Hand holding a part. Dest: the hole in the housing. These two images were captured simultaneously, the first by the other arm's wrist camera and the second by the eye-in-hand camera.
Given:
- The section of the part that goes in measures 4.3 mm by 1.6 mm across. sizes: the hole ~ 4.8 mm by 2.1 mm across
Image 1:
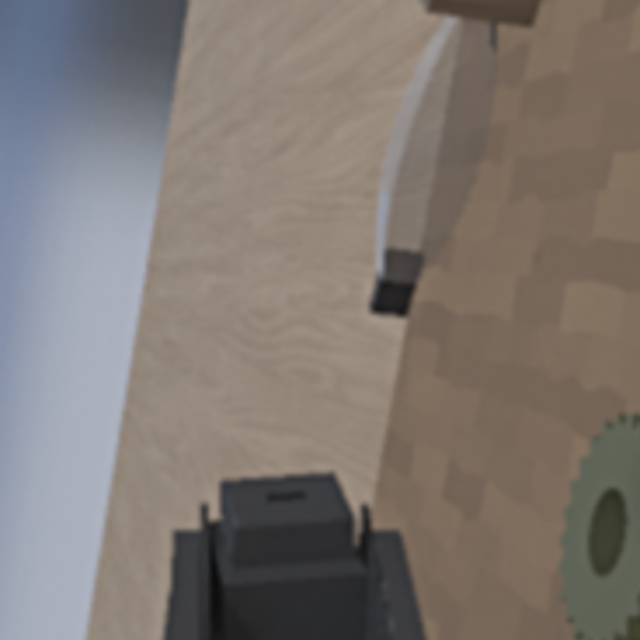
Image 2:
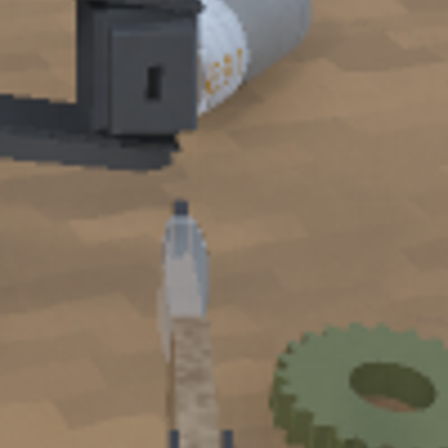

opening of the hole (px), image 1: (286, 496)
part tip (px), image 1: (387, 313)
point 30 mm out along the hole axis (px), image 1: (291, 259)
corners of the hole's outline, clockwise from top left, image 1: (265, 494), (304, 490), (308, 499), (268, 502)
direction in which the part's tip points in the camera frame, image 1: [-0.18, 0.81, 0.56]
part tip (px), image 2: (179, 213)
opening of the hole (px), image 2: (154, 83)
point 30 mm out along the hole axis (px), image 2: (198, 143)
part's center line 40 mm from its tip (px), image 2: (188, 383)
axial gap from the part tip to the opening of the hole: 23.2 mm
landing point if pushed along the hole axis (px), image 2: (147, 162)
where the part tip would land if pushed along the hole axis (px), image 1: (378, 492)
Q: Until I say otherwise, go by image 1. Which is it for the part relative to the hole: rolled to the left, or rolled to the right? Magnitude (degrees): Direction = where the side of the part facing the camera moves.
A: Can't tell exactly from this view: probably between 6° left and 28° right. A closer look or another angle would help.
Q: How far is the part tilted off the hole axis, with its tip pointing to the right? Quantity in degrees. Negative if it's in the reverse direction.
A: -12
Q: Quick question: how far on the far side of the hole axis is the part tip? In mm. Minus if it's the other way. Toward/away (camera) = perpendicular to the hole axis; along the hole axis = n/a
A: 1.8
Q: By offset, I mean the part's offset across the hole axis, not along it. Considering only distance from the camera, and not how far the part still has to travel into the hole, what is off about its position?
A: It is too far from the camera
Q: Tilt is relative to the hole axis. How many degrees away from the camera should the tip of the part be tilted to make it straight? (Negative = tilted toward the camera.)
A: -6°
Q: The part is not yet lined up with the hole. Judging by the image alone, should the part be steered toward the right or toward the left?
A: Toward the left
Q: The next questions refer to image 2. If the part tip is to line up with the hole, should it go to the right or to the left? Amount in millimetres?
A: right, 0.8 mm
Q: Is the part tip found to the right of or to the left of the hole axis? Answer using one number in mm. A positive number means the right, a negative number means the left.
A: -0.8
